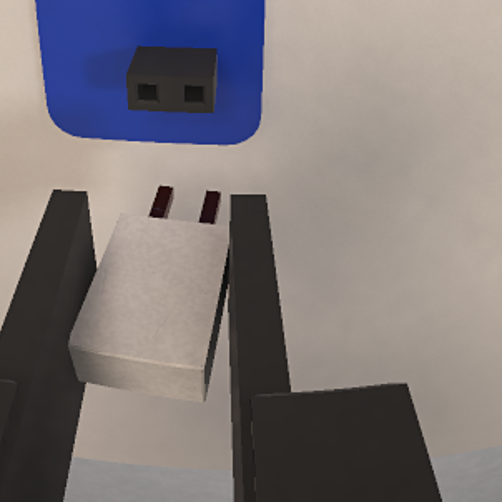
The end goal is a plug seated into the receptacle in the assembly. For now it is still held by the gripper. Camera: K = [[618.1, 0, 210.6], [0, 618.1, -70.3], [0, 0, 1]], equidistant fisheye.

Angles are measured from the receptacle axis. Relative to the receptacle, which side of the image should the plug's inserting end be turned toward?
Left
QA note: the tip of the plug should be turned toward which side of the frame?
Left
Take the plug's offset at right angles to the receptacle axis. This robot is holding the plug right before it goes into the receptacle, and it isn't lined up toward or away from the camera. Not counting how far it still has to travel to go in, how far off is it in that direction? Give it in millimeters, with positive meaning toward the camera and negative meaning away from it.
-13.0 mm
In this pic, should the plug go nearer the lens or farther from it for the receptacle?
Nearer
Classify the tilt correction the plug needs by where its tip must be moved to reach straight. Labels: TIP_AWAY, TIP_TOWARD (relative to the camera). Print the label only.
TIP_AWAY
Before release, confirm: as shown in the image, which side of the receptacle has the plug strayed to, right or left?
Right
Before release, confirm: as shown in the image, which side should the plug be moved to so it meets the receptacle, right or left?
Left
